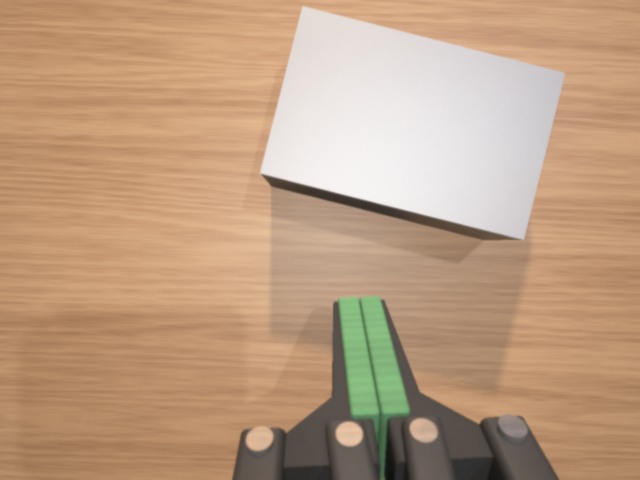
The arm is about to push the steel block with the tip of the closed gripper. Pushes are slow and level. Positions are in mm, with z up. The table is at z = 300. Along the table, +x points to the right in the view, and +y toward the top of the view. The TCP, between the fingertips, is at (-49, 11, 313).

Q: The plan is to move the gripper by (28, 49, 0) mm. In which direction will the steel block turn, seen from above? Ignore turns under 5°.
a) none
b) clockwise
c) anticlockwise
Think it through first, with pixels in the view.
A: The push goes from (358, 327) to (462, 148).
In the view, it goes mostly up.
The center of mass is at (403, 135).
The push's line passes right of the center of mass.
Pushing up, right of the center of mass, turns it counterclockwise.
Answer: c
